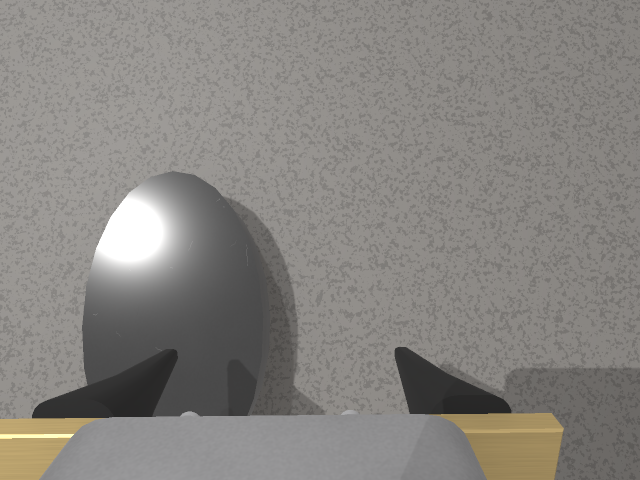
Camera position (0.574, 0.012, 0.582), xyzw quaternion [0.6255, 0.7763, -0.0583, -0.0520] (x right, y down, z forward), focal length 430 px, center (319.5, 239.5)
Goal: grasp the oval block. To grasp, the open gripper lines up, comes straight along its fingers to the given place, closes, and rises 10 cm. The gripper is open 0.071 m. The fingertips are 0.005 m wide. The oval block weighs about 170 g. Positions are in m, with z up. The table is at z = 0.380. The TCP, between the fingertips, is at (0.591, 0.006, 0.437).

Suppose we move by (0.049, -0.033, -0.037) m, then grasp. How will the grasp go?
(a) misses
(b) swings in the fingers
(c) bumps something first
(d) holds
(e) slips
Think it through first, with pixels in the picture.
Open fingertips: (95, 449) and (274, 447)
Their height above the table: 0.020 m
Way in: clear.
The fingers overlap it by 0.009 m from their tips.
They meet a corner or a slope.
That's too steep for friction to hold.
Answer: e

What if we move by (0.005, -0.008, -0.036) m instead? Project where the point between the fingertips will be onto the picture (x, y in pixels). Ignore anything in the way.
(270, 351)
